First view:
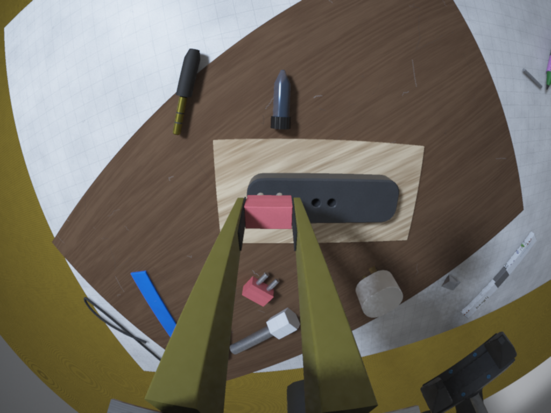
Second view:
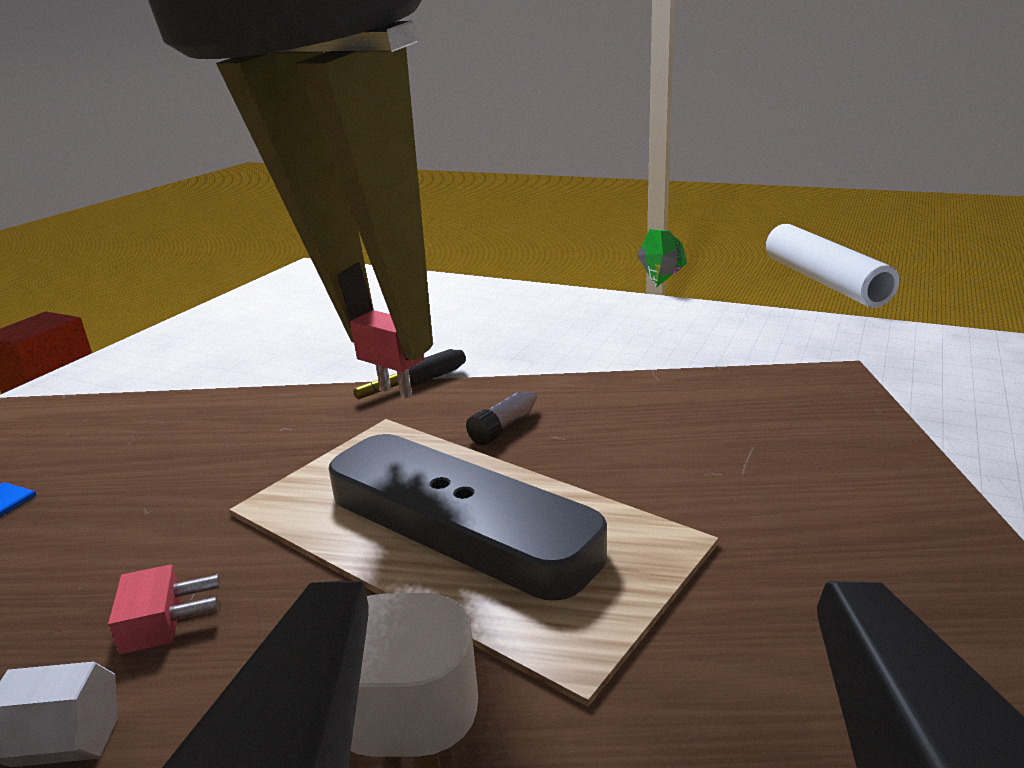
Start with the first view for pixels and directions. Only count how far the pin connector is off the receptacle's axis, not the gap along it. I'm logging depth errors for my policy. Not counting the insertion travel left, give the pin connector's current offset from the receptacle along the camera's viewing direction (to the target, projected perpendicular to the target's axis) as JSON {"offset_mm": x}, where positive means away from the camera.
{"offset_mm": -23.7}
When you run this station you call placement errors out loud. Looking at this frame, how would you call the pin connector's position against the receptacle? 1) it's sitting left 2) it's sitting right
1
